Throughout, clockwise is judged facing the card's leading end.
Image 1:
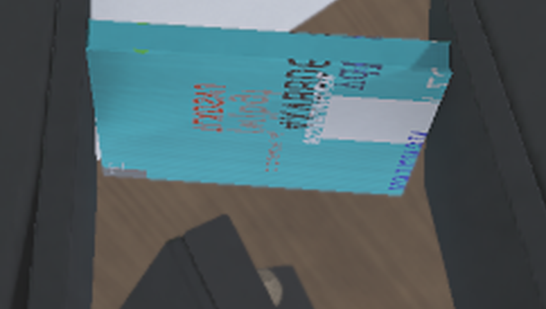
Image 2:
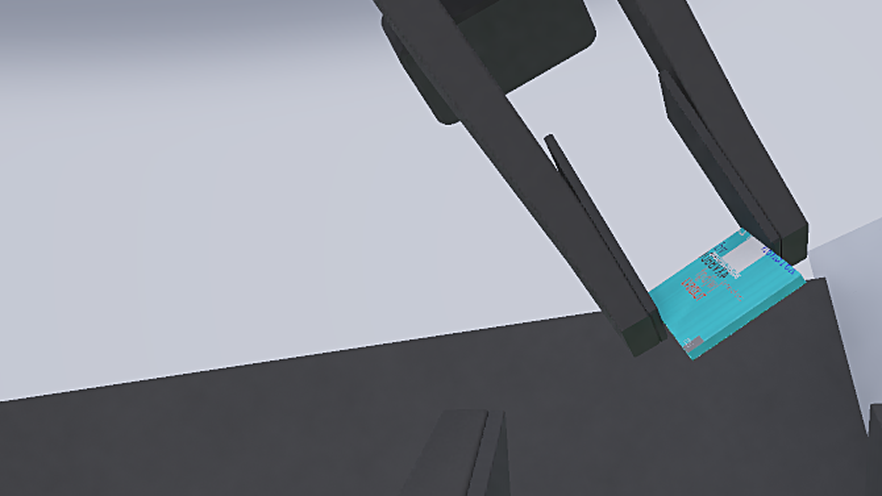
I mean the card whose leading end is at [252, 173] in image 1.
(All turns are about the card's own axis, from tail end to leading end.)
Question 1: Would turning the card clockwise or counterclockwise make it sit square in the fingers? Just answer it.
Clockwise
